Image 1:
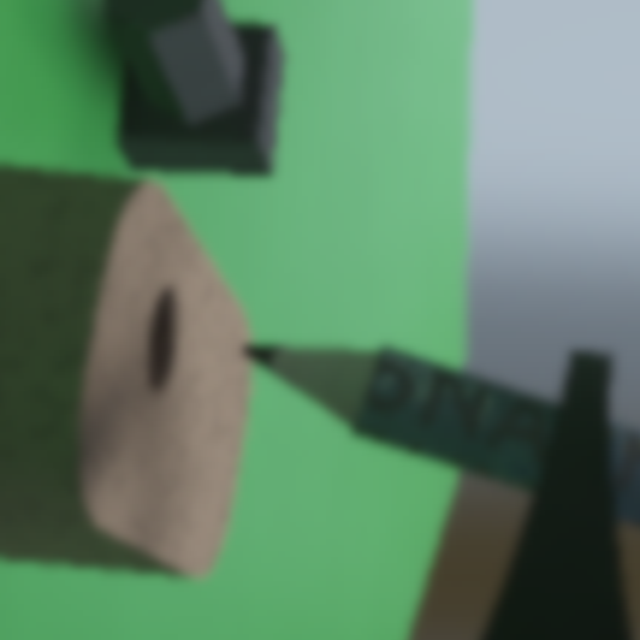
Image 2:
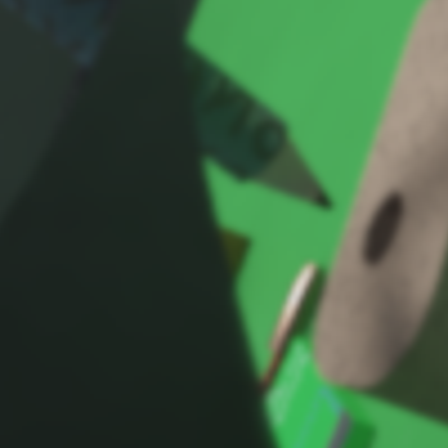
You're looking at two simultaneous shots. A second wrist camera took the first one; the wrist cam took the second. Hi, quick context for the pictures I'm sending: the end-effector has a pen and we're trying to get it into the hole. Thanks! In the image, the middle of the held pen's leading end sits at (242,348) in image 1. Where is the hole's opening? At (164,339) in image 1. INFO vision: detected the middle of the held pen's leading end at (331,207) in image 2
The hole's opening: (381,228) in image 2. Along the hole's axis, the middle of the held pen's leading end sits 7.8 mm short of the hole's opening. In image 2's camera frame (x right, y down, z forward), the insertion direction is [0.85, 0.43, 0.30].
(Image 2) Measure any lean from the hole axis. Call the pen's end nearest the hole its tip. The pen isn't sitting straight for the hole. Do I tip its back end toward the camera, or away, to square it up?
Away
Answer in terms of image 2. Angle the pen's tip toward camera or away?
toward
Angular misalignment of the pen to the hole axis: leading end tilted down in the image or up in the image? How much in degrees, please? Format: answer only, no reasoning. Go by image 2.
down, 14°
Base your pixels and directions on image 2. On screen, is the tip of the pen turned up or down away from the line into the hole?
down
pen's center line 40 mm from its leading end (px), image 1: (616,470)
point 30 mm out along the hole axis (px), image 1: (466,370)
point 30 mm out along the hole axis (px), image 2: (178,140)
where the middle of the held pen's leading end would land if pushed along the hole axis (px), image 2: (381,229)
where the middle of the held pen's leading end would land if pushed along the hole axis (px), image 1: (163,340)
